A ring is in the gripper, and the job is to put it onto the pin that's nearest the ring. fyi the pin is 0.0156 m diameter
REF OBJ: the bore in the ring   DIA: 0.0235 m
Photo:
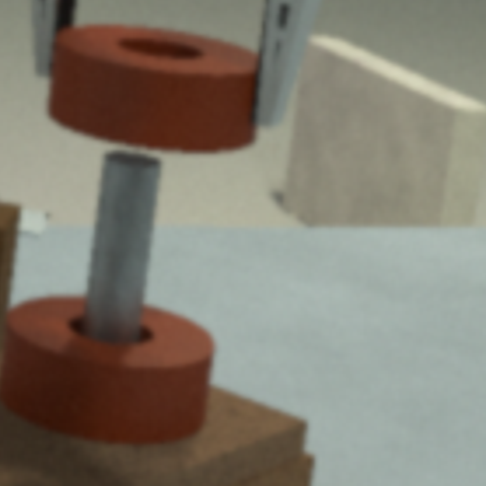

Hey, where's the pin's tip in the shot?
(132, 158)
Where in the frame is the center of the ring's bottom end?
(151, 124)
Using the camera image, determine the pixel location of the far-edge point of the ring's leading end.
(153, 102)
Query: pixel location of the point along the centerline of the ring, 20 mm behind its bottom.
(160, 51)
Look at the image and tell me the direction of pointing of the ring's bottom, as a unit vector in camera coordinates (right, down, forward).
[-0.12, 0.99, 0.08]
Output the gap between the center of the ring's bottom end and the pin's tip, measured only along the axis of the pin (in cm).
0.96 cm
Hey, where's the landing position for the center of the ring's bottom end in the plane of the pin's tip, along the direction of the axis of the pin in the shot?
(146, 160)
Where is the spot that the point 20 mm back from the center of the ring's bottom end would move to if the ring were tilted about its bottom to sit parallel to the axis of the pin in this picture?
(160, 51)
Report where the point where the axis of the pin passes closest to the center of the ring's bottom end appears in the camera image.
(137, 123)
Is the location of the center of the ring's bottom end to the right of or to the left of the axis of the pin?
Right
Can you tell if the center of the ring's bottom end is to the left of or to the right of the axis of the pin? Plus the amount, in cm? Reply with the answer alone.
Right, 0.36 cm
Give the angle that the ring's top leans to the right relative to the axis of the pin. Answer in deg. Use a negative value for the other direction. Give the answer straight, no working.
-0.3
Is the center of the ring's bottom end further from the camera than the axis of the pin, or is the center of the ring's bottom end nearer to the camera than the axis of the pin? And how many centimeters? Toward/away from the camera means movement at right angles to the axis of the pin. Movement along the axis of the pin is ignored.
Can't tell exactly from this view: probably between 1.10 cm nearer and 0.50 cm further. I'd look again from closer, or from another side.
